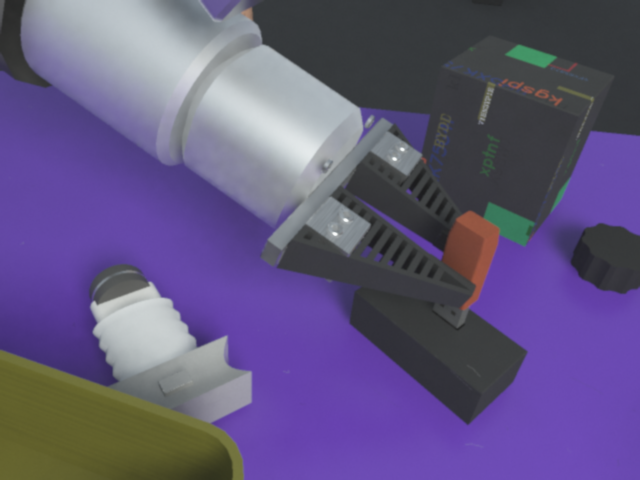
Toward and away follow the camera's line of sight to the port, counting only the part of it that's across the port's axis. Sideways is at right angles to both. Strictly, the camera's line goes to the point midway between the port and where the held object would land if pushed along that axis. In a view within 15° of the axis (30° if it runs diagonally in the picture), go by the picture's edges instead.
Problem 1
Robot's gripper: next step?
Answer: It's lined up and straight, so push it straight in.
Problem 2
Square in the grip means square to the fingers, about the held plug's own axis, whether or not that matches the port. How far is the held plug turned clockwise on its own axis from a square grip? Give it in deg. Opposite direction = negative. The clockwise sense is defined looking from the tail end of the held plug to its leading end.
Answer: 20
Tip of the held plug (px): (448, 316)
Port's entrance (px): (448, 317)
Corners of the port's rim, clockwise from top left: (431, 311), (439, 304), (465, 324), (457, 330)
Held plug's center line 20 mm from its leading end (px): (460, 279)
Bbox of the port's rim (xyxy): [431, 304, 465, 330]
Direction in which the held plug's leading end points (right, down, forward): [-0.07, 0.75, 0.65]
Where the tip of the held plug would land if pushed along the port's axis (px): (447, 317)
